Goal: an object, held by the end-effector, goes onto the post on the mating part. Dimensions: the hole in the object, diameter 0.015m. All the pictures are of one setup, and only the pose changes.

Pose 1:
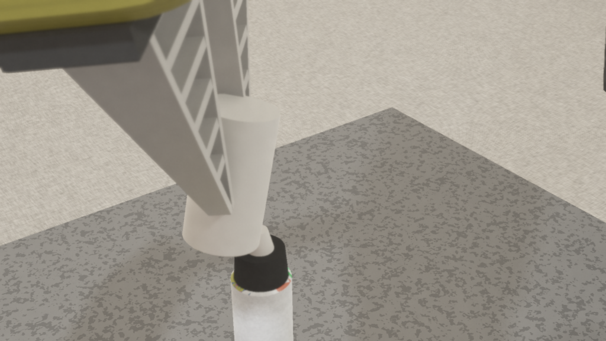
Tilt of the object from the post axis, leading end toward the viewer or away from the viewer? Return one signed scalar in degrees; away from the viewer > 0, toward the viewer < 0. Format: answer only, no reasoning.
-8
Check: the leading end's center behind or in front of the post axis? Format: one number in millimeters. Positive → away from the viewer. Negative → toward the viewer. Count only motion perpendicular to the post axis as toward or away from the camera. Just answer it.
-7.7
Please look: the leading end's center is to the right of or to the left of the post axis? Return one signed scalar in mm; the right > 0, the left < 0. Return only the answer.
-9.3
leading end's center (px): (220, 238)
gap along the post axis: 3.3 mm

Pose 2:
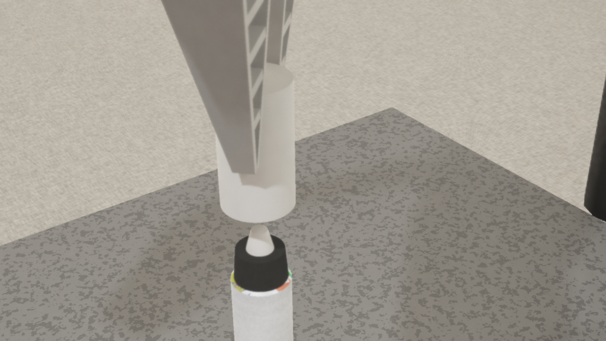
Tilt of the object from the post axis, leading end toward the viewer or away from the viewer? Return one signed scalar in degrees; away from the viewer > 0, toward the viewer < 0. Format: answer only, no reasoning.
0
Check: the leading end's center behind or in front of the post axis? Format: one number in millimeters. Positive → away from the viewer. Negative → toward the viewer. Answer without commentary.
0.0
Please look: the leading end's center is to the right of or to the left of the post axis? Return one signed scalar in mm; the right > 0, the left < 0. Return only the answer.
0.0
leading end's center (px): (258, 202)
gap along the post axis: 7.8 mm

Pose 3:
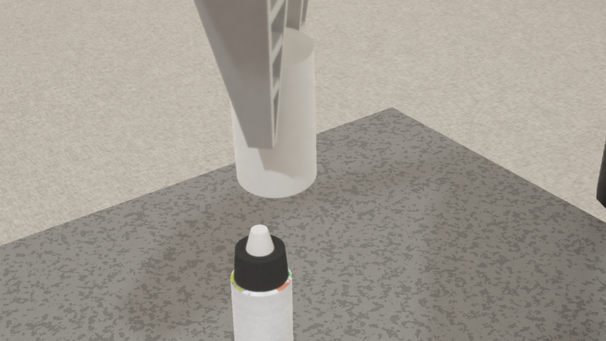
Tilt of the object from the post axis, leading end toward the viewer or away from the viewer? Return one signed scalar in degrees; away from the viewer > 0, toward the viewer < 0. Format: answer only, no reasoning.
6
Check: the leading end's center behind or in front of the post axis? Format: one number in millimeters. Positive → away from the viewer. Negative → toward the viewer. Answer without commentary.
-6.1
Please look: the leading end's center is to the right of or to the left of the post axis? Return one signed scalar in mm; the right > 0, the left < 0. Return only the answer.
4.6
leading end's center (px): (276, 174)
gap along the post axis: 19.3 mm

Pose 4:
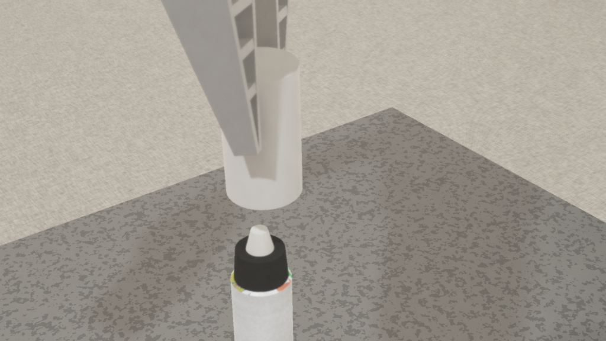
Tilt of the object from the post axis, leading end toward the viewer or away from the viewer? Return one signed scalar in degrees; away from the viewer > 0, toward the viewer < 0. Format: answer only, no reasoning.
2
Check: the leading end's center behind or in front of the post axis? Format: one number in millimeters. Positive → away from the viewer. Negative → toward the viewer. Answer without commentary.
-0.2
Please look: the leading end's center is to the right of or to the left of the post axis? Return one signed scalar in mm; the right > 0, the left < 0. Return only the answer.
1.7
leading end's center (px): (264, 189)
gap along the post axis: 11.8 mm

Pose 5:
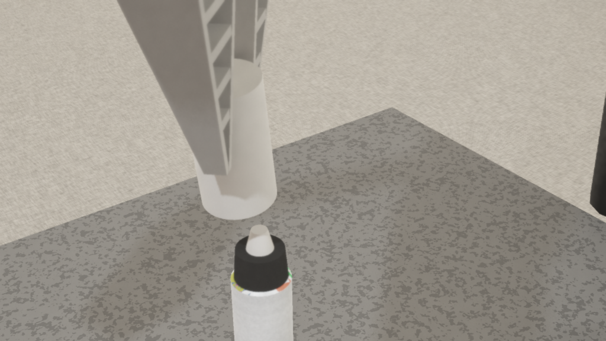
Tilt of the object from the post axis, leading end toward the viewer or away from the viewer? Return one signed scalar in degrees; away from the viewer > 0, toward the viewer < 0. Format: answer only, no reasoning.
6
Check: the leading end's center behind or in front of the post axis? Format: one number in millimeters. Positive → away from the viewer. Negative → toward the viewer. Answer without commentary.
1.0
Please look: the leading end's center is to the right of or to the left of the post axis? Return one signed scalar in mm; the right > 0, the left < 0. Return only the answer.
-4.4
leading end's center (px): (239, 196)
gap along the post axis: 9.3 mm

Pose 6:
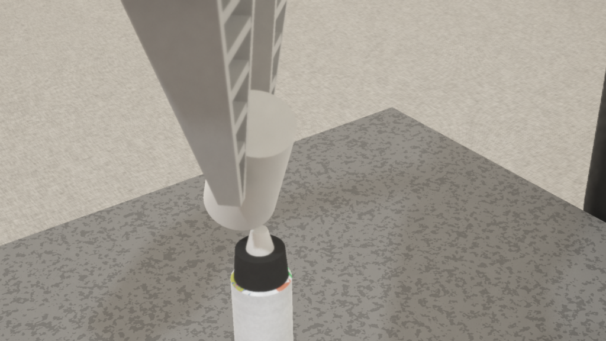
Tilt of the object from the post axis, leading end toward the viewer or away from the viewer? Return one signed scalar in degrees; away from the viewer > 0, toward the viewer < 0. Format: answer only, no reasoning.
27
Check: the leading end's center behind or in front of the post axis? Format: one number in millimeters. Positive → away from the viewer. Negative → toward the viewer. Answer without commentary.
7.6
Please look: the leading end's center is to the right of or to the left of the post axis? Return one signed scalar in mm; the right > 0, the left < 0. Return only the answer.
-4.5
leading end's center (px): (239, 199)
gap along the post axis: 4.3 mm

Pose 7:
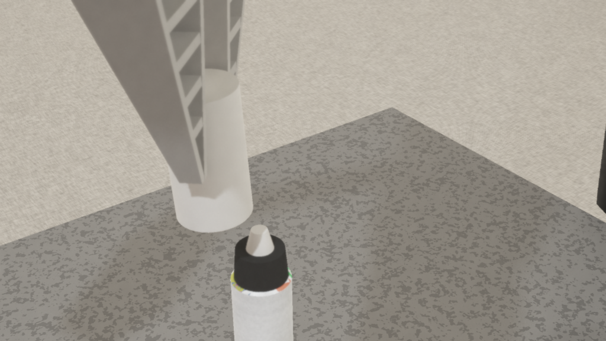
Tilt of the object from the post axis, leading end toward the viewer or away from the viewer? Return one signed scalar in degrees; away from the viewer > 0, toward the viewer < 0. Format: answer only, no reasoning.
0
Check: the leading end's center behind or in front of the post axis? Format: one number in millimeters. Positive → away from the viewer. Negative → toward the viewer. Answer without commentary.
-3.0
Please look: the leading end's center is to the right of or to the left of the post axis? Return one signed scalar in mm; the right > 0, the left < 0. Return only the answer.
-10.4
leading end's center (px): (214, 211)
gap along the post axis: 8.1 mm

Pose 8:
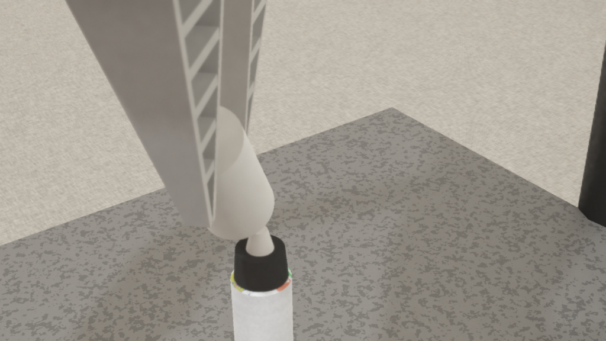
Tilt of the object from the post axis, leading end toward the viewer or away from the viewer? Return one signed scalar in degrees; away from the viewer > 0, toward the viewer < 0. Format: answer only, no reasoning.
32
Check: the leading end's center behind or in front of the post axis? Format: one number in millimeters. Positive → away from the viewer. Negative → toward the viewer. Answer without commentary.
0.0
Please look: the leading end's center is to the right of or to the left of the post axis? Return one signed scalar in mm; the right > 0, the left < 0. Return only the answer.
-4.9
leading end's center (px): (237, 205)
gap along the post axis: 7.4 mm
